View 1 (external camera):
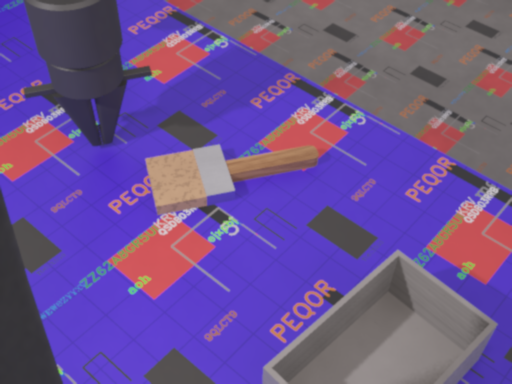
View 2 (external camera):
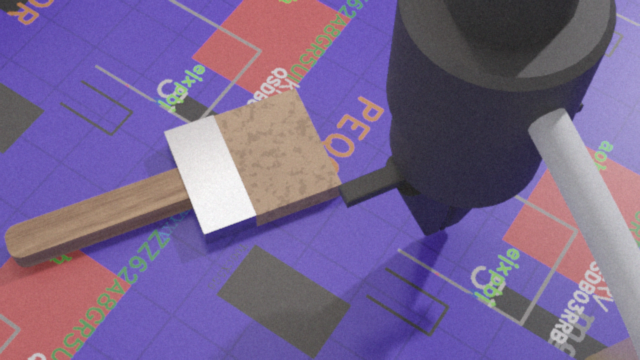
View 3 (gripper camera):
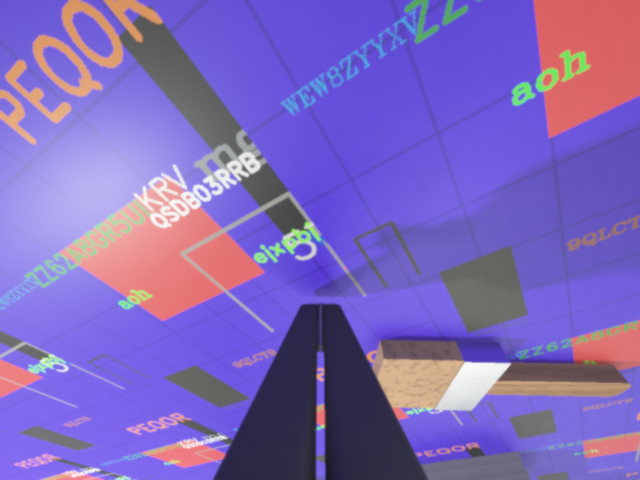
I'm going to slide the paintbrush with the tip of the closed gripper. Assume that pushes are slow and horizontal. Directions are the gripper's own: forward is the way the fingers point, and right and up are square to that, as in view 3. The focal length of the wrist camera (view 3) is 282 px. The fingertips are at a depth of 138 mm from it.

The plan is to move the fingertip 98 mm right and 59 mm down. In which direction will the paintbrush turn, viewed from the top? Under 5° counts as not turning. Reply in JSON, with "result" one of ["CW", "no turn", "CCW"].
{"result": "no turn"}
